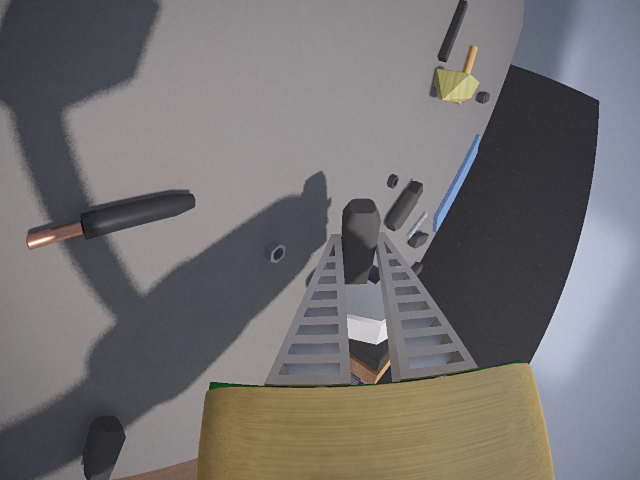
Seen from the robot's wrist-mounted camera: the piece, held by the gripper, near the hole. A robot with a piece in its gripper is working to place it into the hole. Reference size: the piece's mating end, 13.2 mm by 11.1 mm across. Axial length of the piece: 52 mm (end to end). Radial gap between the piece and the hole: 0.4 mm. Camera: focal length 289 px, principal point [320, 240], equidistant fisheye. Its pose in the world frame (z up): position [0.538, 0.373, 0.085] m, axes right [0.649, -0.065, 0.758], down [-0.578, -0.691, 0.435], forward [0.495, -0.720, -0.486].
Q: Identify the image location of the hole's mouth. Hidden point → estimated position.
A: [371, 272]
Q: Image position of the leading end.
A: [354, 276]
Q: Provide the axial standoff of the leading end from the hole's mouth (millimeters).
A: 15.7
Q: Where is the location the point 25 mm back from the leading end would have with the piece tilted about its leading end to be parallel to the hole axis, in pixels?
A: [355, 245]
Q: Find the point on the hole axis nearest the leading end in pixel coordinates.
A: [373, 256]
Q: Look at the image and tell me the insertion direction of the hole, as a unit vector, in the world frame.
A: [0.00, -1.00, 0.00]
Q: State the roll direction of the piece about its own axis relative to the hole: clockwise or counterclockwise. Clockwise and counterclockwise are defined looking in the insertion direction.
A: counterclockwise
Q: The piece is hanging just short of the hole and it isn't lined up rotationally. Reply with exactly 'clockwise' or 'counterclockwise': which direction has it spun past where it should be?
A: counterclockwise
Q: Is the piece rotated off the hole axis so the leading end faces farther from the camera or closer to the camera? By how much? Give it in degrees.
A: 1.7° farther
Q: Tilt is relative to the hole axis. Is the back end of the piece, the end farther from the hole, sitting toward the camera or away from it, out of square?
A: Toward the camera
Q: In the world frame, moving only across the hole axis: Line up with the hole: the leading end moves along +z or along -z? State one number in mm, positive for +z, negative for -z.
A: 0.8
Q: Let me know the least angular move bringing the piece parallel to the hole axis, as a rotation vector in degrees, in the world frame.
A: [-3, 0, 0]
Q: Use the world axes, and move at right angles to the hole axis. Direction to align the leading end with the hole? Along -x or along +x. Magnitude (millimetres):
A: 18.4 mm +x
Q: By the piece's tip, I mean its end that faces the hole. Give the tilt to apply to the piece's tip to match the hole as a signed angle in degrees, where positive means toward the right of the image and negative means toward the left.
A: +2.8°
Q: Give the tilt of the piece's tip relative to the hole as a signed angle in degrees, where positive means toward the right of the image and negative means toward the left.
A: -2.8°
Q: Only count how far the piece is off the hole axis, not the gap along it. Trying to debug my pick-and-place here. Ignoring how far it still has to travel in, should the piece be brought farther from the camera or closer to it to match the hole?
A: Farther
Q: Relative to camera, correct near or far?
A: Far
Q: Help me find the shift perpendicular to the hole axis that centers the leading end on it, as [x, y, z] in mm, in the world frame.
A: [18.4, 0.0, 0.8]
